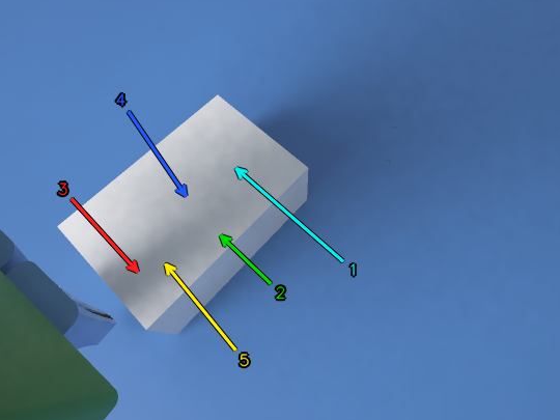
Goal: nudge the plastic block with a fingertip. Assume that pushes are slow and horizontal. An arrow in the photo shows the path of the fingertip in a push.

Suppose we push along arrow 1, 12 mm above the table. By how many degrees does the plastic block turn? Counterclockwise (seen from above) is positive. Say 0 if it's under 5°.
36
